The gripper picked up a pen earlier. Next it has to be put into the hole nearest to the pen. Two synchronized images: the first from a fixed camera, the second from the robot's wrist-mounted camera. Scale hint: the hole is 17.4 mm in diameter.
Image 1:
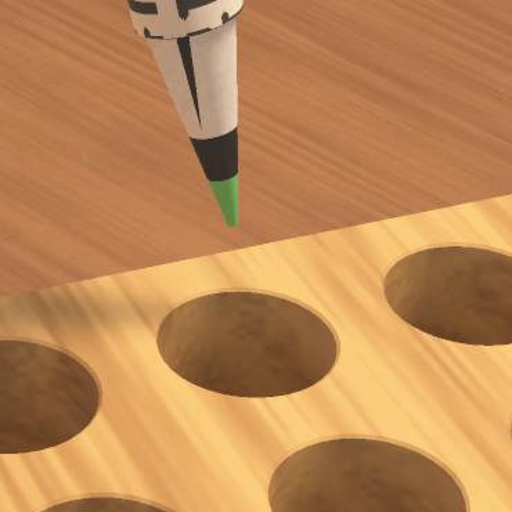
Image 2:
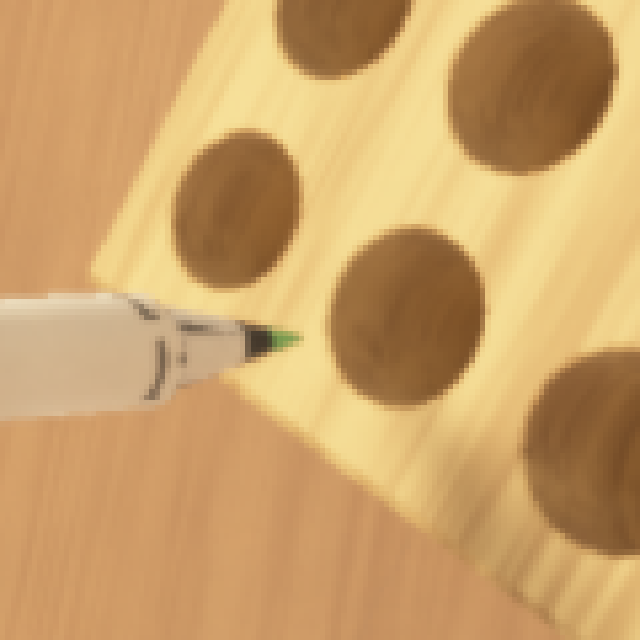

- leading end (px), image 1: (233, 224)
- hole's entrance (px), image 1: (246, 340)
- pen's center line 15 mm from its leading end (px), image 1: (201, 77)
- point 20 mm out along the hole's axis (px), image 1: (265, 161)
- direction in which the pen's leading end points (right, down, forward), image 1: [0.23, 0.83, 0.51]
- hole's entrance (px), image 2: (402, 316)
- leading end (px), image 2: (298, 337)
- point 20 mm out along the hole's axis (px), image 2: (246, 261)
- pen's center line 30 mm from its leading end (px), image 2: (65, 355)
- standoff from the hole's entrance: 10.0 mm
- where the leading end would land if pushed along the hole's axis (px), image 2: (376, 364)
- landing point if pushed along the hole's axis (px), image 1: (224, 310)
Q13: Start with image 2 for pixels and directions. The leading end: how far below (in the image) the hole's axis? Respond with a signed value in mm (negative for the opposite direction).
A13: 5.1
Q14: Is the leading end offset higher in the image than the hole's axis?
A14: no
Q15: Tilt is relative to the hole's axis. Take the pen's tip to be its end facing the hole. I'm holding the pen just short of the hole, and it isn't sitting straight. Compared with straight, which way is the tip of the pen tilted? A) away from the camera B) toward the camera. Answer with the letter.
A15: A
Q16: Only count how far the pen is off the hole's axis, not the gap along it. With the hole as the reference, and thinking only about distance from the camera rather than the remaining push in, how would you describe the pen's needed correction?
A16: Closer to the camera
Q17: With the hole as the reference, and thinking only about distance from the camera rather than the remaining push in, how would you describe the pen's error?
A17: Further from the camera than the target
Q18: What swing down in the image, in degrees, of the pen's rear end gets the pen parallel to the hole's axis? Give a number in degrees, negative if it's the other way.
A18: -15
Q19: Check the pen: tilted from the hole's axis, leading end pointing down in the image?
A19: no
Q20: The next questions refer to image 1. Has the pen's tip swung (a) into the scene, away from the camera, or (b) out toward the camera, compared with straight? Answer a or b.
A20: b
